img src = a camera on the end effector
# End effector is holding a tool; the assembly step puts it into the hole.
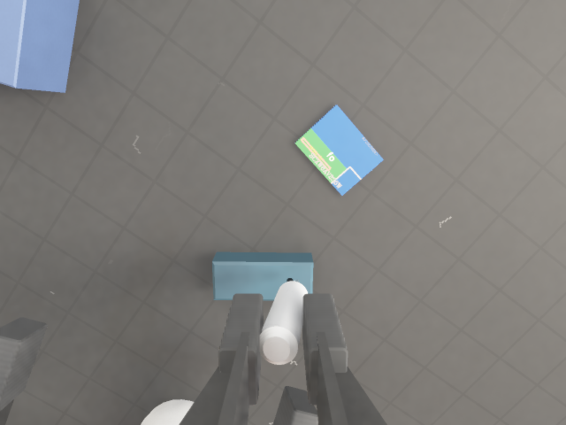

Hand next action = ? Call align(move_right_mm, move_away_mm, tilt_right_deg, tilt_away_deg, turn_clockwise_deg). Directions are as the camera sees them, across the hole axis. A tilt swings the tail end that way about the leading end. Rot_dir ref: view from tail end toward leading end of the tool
align(-3.4, 3.9, 8, 6, 0)
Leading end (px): (297, 279)
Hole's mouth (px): (289, 281)
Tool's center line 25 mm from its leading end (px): (290, 303)
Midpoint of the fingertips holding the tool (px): (282, 316)
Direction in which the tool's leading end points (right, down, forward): [0.14, -0.16, 0.98]
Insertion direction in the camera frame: [0.00, -0.25, 0.97]
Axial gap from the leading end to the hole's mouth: 7.5 mm
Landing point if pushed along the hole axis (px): (297, 272)
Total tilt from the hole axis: 10°
